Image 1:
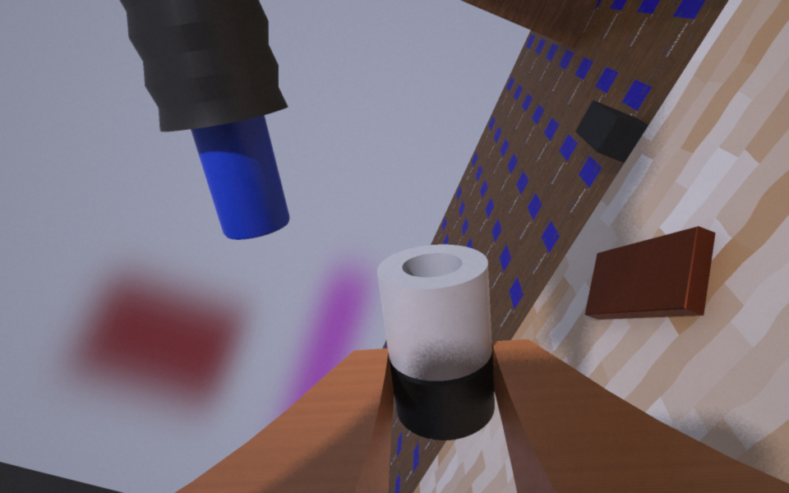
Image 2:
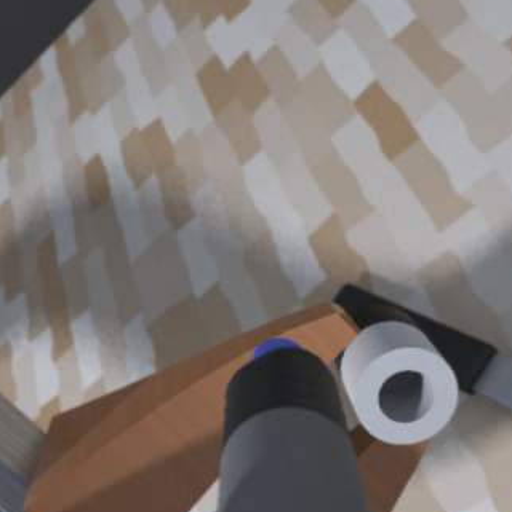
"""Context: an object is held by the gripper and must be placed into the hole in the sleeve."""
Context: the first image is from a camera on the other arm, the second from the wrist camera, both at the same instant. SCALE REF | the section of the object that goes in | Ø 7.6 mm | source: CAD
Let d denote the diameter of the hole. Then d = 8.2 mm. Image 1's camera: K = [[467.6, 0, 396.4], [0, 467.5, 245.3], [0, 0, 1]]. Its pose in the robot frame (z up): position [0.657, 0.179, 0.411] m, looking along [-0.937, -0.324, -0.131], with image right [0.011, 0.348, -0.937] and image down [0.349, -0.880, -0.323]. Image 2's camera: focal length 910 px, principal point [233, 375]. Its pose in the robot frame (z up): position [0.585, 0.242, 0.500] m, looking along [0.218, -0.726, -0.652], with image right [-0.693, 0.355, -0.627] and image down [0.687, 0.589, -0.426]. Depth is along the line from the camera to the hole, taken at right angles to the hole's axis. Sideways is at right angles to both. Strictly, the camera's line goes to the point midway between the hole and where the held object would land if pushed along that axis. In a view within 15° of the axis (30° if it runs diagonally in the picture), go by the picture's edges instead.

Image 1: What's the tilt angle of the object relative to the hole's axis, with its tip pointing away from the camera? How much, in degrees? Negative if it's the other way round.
2

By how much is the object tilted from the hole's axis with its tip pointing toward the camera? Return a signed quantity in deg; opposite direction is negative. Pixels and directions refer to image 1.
-2

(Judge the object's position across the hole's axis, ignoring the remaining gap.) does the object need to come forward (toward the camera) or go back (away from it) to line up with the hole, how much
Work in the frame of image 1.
back, 5 mm

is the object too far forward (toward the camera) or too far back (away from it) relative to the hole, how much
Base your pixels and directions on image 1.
too far forward, 5 mm

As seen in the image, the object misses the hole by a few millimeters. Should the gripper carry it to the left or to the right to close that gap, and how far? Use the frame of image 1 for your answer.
To the right, 21 mm

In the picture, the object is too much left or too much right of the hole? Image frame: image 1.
Too much left

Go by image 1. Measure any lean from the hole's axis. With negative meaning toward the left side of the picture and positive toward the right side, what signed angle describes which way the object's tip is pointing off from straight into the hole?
+2°

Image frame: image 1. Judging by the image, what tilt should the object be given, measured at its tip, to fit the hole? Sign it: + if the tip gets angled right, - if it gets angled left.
-2°
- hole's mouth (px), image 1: [431, 264]
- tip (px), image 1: [257, 227]
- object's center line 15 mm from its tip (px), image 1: [219, 91]
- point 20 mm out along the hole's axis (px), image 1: [417, 112]
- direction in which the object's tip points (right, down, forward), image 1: [0.15, 0.91, 0.38]
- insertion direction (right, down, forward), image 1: [0.11, 0.93, 0.35]
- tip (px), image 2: [279, 364]
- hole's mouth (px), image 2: [406, 397]
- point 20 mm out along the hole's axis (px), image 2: [440, 454]
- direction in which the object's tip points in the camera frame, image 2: [0.02, -0.34, 0.94]
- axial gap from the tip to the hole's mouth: 10 mm
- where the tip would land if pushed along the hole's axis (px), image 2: [273, 341]
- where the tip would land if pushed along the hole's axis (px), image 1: [275, 304]
